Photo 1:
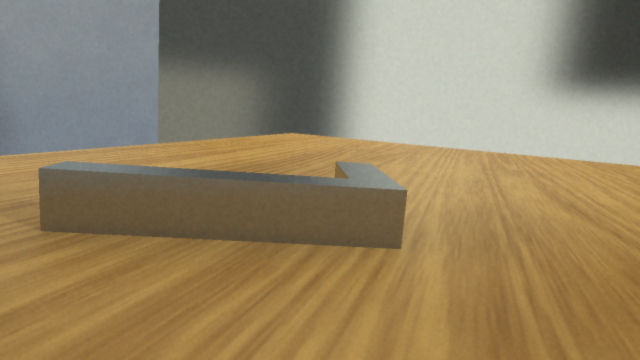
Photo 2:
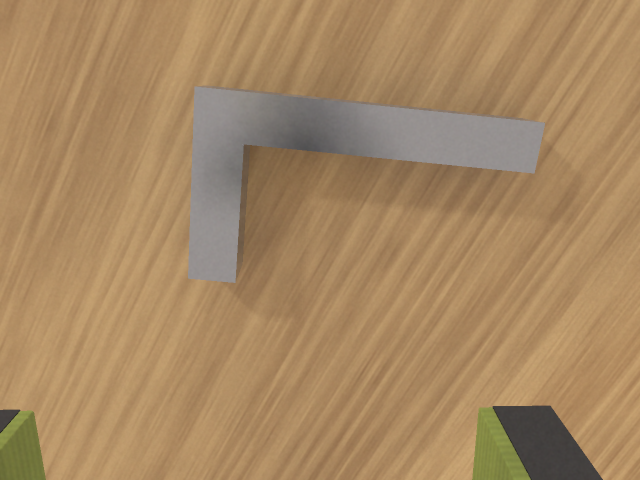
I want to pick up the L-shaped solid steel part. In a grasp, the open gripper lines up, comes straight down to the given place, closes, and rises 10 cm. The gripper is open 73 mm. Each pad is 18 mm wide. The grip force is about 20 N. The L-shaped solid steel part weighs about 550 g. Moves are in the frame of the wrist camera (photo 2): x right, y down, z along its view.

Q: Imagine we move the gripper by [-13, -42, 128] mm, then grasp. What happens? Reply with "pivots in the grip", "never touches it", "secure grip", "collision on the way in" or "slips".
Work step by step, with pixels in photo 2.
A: Open fingertips: [169, 226] and [351, 225]
Their height above the table: 7 mm
Way in: clear.
The fingers overlap it by 15 mm from their tips.
Width at the pads: 17 mm
Once gripped, the pads press on it head-on.
Weight: about 550 g
Center of mass: [320, 152], 51 mm horizontally from the middle of where it's gripped
The pads can hold that.
Answer: secure grip
